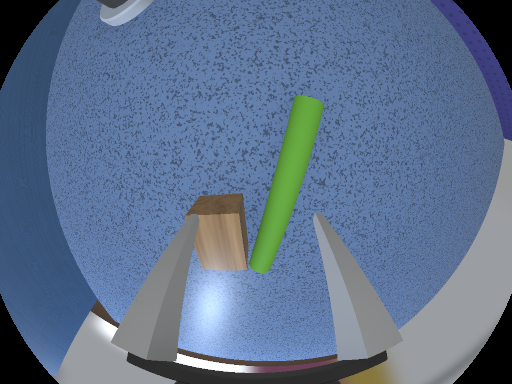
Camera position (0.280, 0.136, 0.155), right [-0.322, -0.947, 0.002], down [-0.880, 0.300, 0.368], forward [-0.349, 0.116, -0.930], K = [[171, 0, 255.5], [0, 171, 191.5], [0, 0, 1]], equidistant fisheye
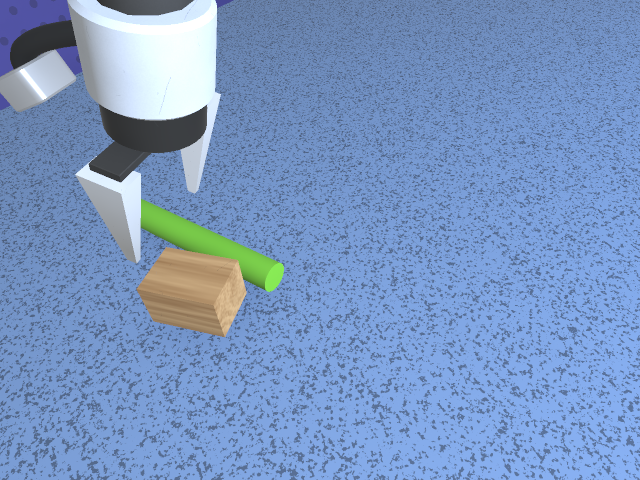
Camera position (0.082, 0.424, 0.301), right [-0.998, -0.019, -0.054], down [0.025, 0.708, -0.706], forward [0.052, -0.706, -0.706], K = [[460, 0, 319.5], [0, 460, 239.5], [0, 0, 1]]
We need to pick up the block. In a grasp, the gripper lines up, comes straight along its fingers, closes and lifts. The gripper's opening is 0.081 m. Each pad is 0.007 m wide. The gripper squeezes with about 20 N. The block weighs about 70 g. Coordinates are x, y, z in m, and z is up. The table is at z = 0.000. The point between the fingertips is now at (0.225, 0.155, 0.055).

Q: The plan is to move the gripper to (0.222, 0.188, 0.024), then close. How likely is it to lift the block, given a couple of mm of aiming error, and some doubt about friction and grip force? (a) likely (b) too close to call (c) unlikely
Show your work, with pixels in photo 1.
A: Open fingertips: (179, 212) and (266, 213)
Their height above the table: 0.024 m
Way in: clear.
The fingers overlap it by 0.019 m from their tips.
Width at the pads: 0.044 m
Once gripped, the pads press on it head-on.
Weight: about 70 g
Center of mass: (221, 232)
The pads can hold that.
Answer: a
